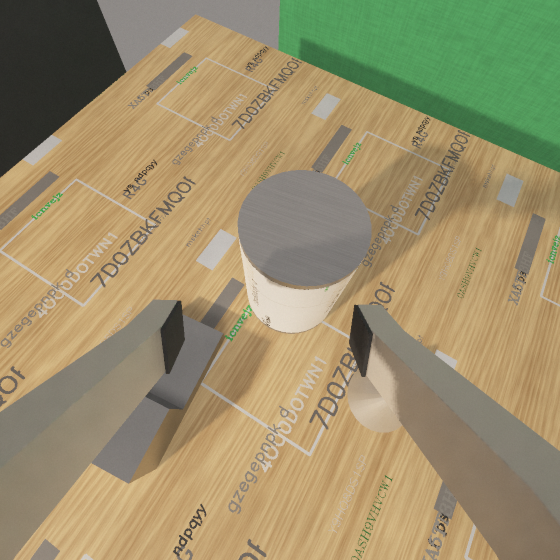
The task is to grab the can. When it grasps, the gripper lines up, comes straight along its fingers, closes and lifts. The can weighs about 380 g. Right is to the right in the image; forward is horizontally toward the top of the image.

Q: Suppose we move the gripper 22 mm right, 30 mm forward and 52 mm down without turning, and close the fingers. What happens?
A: It slips out as the fingers close.

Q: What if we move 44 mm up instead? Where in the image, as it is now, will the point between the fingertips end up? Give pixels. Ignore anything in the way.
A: (269, 280)

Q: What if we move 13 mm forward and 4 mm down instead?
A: (268, 293)

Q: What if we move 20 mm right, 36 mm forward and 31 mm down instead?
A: (307, 271)

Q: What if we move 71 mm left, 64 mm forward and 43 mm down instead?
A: (148, 232)

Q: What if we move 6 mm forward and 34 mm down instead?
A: (267, 326)

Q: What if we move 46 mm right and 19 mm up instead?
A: (400, 310)

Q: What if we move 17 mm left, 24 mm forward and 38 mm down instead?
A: (236, 296)

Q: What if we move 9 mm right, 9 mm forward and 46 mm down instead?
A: (285, 327)
